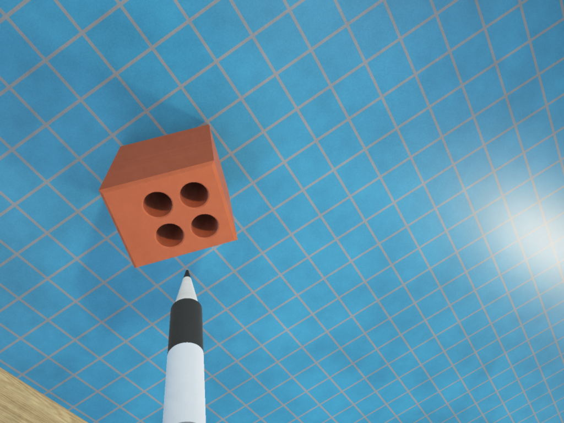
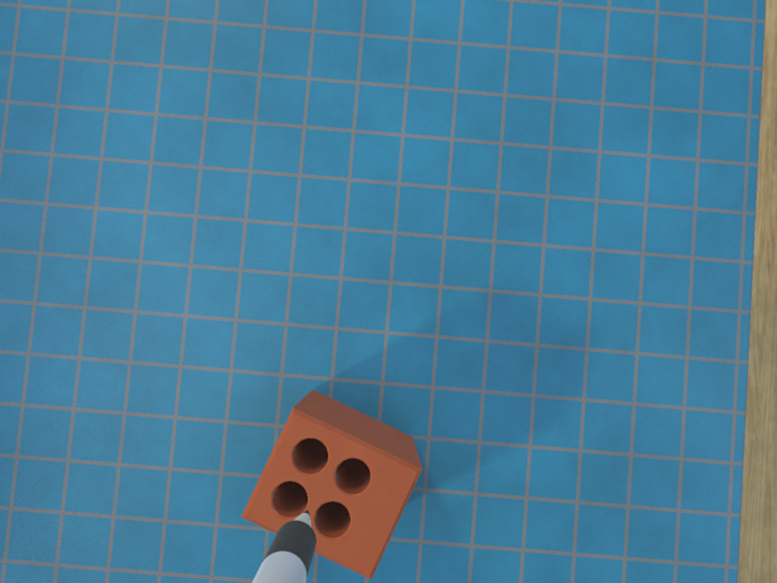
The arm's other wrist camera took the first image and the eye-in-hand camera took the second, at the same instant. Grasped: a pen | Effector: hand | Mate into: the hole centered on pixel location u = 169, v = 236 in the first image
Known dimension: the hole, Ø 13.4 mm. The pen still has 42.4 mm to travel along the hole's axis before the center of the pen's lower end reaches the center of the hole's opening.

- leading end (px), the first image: (187, 270)
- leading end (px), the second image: (307, 512)
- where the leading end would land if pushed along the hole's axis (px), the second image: (321, 476)
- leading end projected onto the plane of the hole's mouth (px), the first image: (188, 221)
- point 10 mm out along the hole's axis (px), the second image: (351, 483)
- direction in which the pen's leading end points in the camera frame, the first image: [-0.19, -0.44, 0.88]
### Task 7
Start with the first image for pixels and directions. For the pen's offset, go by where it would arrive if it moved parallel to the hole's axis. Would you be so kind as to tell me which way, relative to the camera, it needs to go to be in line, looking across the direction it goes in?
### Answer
Away from the camera
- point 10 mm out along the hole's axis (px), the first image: (168, 246)
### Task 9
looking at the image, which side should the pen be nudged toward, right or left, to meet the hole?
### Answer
left
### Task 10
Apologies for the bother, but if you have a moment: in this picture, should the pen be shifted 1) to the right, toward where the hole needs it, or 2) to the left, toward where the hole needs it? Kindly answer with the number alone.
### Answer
2
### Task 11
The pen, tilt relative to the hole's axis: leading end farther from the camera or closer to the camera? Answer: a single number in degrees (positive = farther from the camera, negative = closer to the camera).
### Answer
0.0
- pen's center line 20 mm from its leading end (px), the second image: (298, 535)
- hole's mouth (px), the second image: (352, 476)
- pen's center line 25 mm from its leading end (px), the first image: (186, 311)
